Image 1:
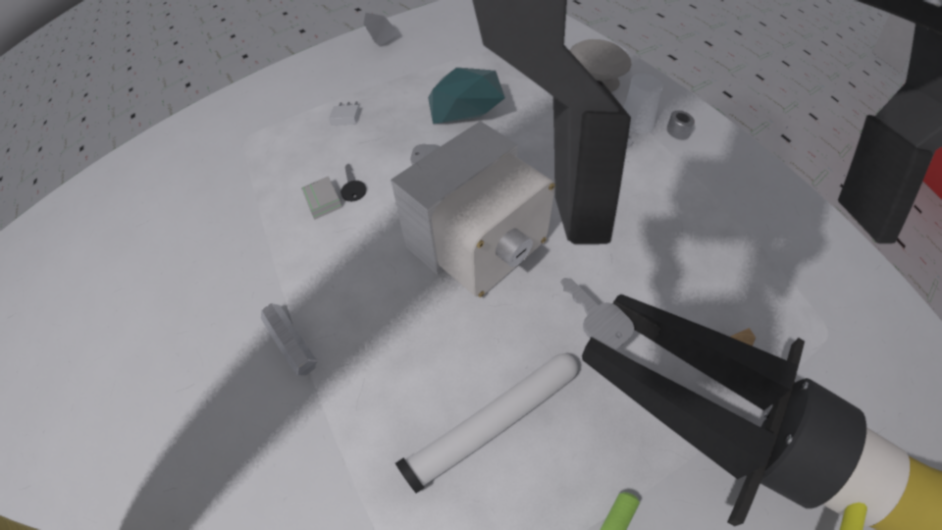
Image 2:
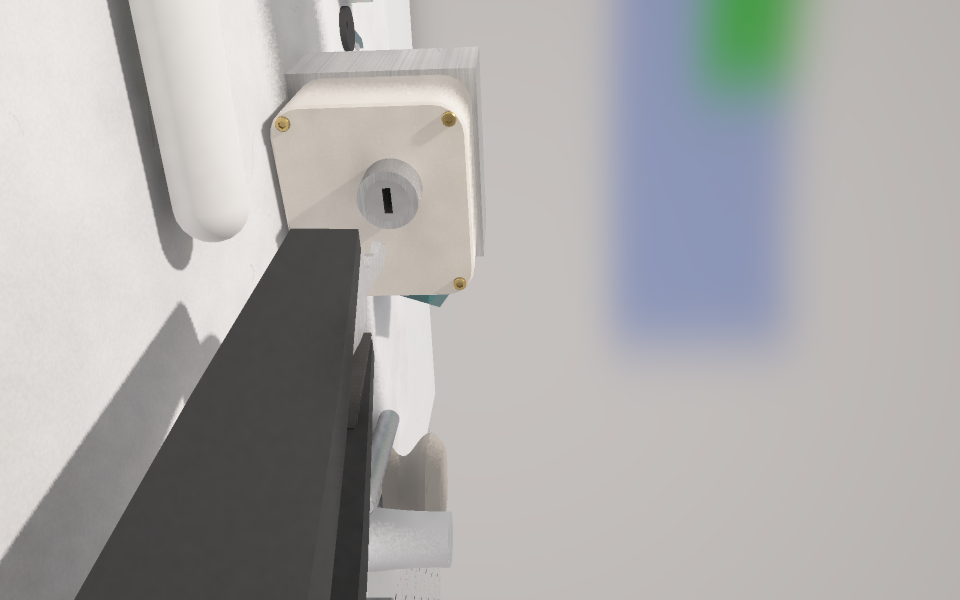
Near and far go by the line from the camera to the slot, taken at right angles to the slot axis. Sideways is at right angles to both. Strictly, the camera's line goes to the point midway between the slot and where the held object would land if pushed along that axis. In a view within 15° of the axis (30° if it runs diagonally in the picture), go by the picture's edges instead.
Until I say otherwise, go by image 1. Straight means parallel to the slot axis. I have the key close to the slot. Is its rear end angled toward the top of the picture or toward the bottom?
Bottom
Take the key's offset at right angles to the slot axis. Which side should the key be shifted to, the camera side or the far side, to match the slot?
The far side, 1.5 mm.
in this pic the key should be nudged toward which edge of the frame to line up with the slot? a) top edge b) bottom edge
b
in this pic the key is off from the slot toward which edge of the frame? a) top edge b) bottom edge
a
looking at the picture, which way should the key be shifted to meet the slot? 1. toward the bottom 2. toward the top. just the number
1
